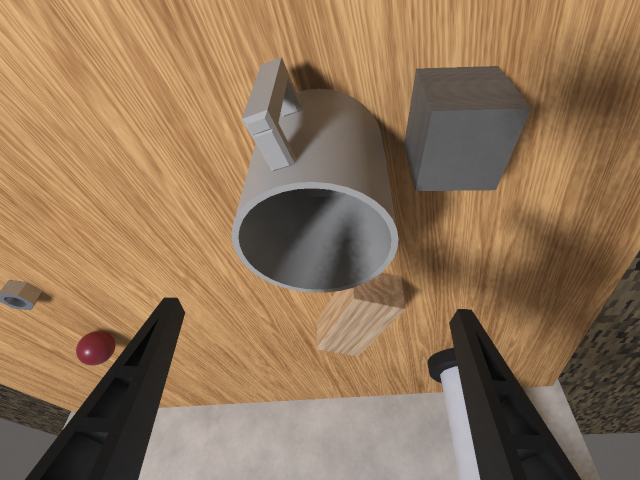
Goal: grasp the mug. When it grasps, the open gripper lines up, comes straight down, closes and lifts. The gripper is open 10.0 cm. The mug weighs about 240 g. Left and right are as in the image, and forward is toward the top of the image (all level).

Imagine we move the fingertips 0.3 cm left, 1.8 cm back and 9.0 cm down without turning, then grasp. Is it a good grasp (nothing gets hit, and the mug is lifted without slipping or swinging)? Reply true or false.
true

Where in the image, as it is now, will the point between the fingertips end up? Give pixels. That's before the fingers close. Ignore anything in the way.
[318, 190]

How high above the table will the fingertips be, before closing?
5.1 cm

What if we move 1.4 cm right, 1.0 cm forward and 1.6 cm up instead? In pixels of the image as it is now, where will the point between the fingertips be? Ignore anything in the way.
[359, 341]

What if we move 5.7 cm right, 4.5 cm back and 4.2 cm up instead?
[463, 474]

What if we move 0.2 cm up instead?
[317, 314]

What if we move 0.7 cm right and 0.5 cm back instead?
[336, 317]
